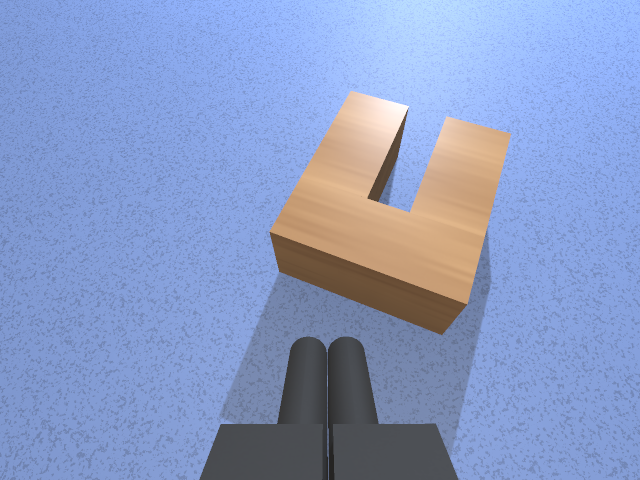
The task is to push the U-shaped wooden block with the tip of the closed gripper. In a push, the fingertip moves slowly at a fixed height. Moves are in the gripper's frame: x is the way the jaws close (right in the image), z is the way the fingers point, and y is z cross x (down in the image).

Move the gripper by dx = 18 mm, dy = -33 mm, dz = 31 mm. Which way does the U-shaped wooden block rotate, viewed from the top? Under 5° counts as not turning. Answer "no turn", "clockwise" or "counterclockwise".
no turn
